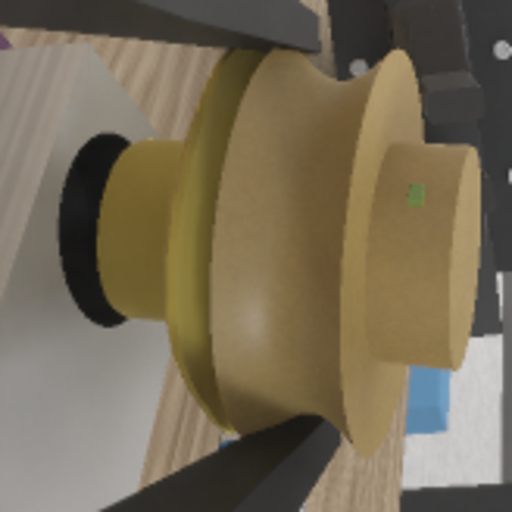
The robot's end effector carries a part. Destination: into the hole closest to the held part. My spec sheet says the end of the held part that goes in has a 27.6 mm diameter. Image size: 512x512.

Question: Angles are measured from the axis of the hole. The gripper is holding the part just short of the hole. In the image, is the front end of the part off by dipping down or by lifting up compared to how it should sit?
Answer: up
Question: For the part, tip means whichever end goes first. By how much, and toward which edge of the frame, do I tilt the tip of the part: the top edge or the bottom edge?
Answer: 6.0° toward the bottom edge
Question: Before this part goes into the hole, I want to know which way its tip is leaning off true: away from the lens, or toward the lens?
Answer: Toward the lens
